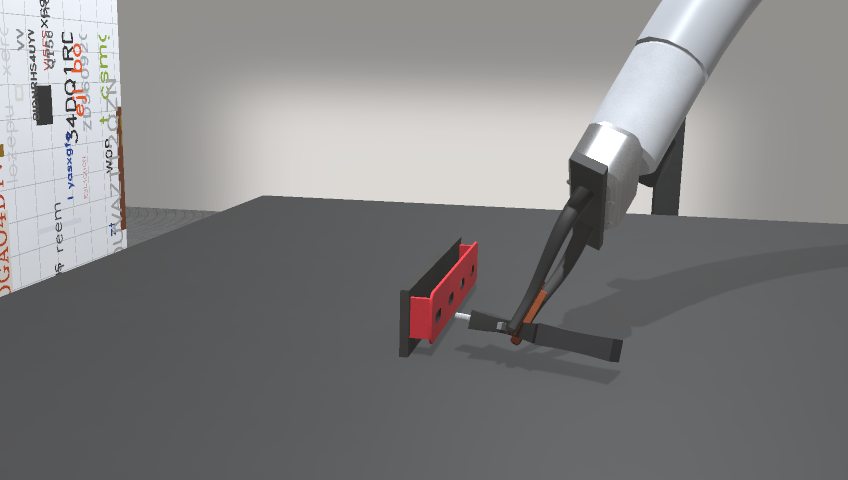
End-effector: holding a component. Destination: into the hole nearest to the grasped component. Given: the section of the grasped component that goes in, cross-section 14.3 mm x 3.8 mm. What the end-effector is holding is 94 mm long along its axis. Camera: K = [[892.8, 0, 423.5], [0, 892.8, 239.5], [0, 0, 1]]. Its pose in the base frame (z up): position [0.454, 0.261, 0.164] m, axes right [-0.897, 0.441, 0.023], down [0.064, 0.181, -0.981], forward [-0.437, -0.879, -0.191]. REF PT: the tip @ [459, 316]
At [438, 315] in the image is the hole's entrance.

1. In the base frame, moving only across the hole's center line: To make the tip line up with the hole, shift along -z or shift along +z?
-z
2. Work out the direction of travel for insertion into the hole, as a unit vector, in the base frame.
[0.78, -0.62, 0.00]
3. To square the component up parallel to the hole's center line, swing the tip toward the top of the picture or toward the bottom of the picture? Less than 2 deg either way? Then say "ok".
down
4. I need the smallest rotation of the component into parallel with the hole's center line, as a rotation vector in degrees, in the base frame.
[2, 2, 17]
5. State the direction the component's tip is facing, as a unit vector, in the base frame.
[0.57, -0.82, 0.04]
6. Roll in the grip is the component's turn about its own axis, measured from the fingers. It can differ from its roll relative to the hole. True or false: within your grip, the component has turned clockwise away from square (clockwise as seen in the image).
False
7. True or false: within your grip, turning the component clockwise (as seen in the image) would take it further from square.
False
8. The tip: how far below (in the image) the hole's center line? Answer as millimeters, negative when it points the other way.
-0.7
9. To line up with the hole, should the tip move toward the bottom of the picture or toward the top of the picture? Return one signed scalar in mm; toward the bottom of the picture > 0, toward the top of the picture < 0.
0.7
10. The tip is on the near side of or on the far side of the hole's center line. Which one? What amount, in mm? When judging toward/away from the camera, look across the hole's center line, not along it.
Hard to tell from this view: probably between 9.0 mm to the near side and 5.0 mm to the far side. I'd look again from closer, or from another side.
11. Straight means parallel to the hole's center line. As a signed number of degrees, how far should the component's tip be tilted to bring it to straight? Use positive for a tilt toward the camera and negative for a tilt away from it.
+16°
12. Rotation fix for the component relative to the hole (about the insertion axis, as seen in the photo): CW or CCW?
CCW
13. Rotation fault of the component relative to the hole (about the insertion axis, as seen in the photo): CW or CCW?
CW
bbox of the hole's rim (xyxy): [435, 308, 441, 323]
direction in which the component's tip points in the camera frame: [-0.87, -0.16, 0.47]
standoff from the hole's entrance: 13.1 mm
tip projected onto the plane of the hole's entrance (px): [437, 314]
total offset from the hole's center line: 2.6 mm
